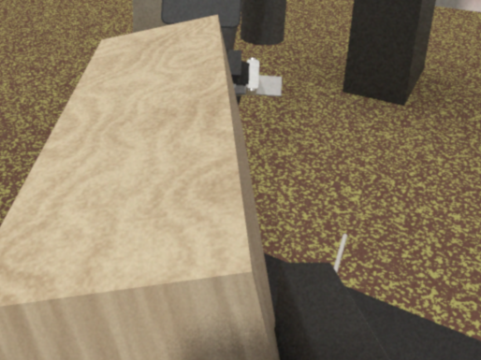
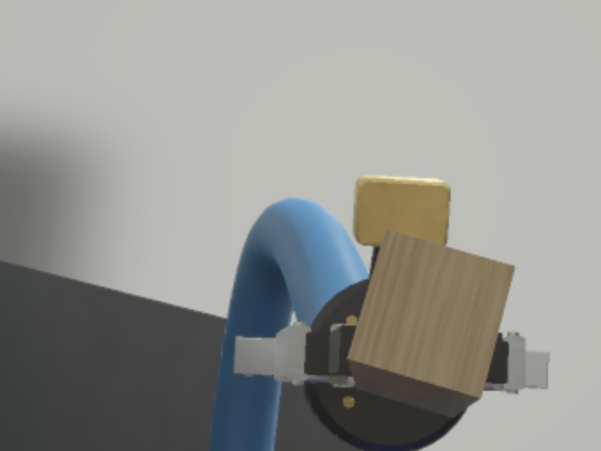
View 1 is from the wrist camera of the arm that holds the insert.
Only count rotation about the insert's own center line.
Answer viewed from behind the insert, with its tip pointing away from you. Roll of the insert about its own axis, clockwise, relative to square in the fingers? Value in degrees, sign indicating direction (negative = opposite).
-14

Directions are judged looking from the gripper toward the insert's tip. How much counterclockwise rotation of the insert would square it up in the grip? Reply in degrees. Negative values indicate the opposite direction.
-14

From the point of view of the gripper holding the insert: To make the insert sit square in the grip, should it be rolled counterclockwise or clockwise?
Clockwise

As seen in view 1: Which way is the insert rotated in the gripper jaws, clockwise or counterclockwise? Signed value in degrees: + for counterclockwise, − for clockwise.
14
